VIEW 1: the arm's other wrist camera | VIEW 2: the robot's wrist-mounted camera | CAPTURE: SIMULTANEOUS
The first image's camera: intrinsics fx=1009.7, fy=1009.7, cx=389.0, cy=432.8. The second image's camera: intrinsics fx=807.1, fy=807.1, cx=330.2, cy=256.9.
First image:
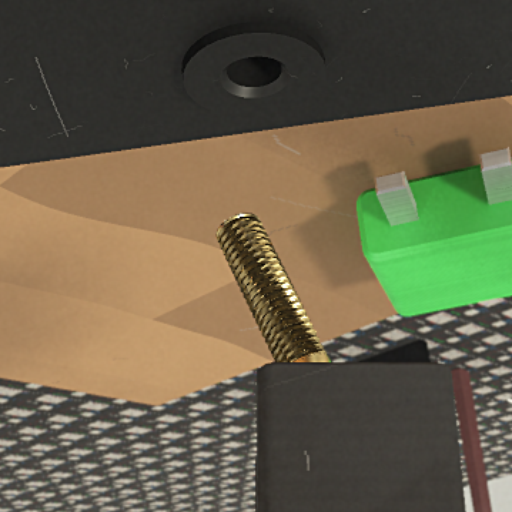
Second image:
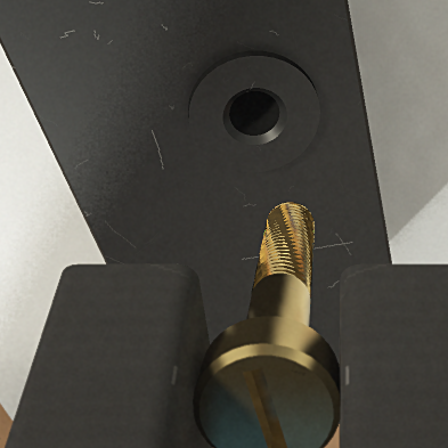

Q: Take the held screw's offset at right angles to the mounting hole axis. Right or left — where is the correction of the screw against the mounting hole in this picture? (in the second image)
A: Left
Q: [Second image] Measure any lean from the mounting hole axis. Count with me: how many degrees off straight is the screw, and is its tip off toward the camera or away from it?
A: 17 degrees, away from the camera.
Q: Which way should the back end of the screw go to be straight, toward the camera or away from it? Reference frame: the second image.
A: Away from the camera, by 17°.
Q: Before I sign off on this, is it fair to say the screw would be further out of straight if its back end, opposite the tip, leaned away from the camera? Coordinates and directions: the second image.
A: No
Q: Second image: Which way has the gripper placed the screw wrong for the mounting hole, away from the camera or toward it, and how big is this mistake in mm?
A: Away from the camera, 4.4 mm.
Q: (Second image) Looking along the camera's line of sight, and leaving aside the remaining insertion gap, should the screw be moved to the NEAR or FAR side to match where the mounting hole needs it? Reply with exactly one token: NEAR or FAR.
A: NEAR
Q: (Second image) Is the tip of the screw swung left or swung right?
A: It's swung right.
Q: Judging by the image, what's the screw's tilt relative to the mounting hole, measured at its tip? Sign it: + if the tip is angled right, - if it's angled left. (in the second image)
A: 7°
